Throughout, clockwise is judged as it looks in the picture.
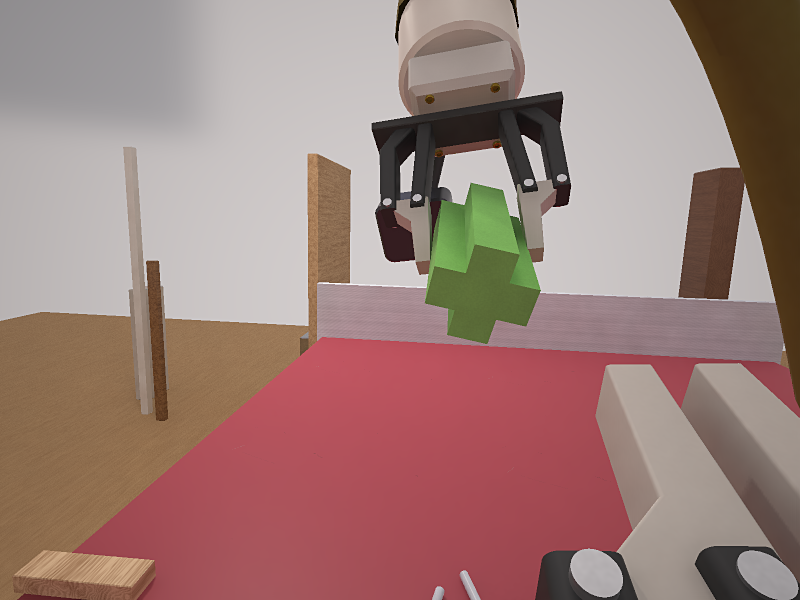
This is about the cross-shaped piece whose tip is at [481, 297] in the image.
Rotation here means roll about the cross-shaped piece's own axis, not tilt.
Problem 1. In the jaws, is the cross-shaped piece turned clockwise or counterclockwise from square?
clockwise
